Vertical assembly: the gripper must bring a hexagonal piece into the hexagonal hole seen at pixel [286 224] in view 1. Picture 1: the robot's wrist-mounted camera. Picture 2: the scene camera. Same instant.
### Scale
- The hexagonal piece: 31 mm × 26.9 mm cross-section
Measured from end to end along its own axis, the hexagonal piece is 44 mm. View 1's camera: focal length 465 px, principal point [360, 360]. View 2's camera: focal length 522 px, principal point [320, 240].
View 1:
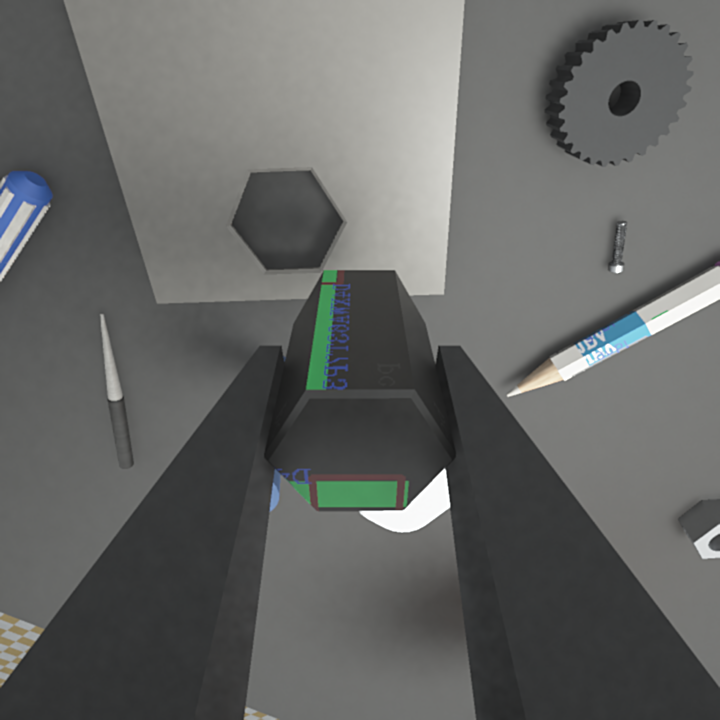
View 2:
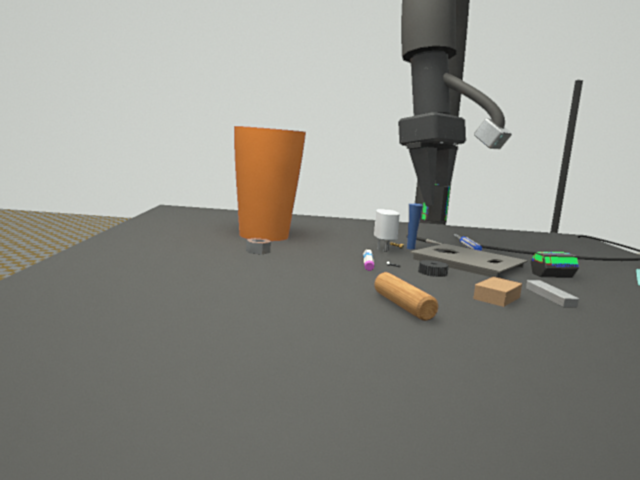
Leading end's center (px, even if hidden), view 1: [359, 321]
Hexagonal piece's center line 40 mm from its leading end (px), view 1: [360, 441]
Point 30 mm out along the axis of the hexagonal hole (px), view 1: [270, 263]
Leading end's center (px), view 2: [433, 220]
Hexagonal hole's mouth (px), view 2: [445, 250]
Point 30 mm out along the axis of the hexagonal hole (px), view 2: [448, 227]
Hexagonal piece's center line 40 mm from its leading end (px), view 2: [437, 188]
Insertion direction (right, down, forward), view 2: [-0.08, 0.98, 0.19]
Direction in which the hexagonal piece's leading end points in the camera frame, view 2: [-0.07, 0.98, 0.18]
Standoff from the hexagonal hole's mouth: 39.4 mm
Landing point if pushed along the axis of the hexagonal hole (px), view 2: [430, 250]
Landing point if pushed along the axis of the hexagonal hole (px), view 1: [359, 259]
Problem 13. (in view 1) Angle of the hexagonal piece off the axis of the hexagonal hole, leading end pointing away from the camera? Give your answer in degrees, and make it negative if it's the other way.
-1
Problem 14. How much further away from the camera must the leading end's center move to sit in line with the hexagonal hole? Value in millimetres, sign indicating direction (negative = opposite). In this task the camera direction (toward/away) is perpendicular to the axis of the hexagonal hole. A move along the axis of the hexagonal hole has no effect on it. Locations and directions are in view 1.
-5.8
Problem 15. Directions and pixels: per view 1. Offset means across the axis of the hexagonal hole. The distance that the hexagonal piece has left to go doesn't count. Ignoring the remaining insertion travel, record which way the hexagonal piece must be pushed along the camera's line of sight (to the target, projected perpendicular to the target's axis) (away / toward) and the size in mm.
Toward, 5.8 mm
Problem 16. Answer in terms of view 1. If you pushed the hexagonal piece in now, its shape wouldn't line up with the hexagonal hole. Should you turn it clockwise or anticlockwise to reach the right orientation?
Turn it anticlockwise.
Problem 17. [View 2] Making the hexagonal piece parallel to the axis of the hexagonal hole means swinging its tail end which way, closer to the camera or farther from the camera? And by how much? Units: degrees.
0°
